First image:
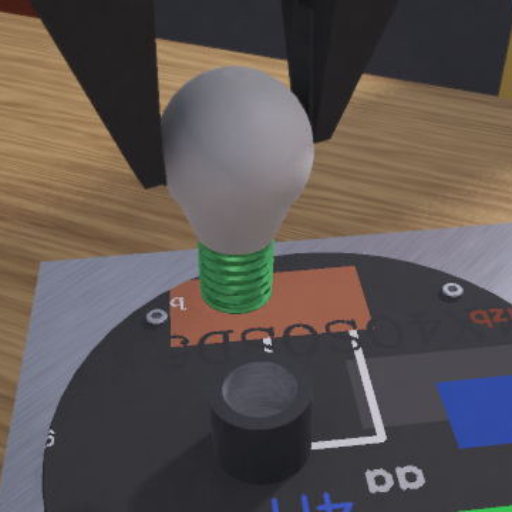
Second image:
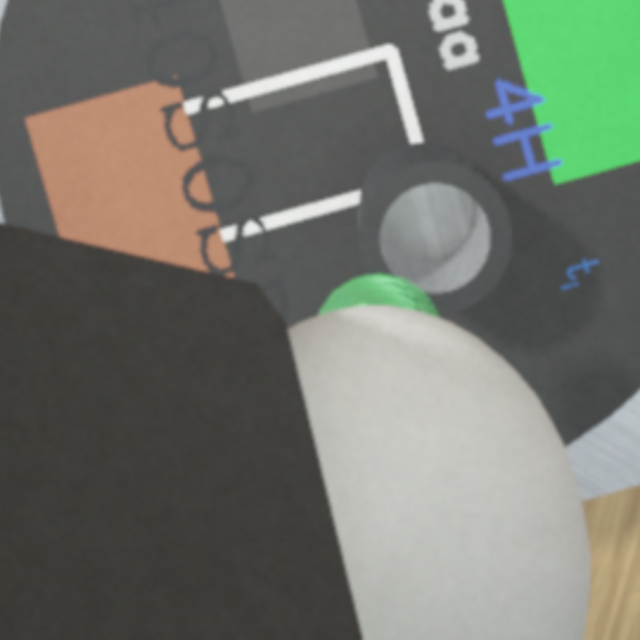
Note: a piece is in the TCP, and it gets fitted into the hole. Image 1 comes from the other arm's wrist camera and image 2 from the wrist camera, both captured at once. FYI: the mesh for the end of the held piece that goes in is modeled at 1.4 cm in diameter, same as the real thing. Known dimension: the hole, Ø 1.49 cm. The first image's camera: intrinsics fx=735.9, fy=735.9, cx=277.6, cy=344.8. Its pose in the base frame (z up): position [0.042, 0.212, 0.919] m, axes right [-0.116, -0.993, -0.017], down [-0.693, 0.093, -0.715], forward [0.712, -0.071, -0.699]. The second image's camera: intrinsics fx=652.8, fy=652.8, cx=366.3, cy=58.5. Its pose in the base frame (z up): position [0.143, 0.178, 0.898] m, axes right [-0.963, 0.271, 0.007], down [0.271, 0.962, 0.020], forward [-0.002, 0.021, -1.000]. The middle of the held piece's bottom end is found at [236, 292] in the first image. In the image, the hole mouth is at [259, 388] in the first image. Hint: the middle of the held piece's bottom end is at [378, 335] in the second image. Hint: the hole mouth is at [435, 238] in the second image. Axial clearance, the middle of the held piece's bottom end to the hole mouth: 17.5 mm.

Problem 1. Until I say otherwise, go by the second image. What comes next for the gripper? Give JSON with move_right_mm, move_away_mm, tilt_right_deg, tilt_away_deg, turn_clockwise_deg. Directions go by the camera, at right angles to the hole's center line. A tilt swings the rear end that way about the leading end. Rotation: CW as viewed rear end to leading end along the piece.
{"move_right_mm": 9.1, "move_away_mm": -3.7, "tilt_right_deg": 1, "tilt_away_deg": 3, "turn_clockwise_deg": 0}

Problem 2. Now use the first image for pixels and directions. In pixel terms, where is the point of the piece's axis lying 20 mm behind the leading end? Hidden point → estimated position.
[235, 202]

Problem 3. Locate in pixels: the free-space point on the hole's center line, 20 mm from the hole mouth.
[256, 313]

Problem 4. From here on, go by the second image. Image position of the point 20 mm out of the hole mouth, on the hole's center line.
[456, 294]

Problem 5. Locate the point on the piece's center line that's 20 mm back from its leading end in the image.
[377, 436]

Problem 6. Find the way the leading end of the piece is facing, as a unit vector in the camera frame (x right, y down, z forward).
[0.02, 0.03, 1.00]

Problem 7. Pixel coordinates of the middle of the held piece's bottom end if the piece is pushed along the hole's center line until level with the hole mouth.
[375, 278]

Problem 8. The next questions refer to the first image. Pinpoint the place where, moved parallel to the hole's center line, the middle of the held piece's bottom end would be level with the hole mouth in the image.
[241, 357]

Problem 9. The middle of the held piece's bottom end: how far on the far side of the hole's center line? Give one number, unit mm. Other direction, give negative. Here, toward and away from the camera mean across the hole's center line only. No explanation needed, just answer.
9

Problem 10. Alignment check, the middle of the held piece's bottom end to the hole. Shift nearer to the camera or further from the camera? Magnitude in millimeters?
Nearer, 9 mm

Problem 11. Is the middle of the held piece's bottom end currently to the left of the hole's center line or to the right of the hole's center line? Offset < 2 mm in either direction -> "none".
Left

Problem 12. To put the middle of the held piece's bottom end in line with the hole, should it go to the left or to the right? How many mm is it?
Right, 3 mm

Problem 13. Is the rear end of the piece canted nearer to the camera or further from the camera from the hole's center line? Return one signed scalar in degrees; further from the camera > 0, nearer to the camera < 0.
1
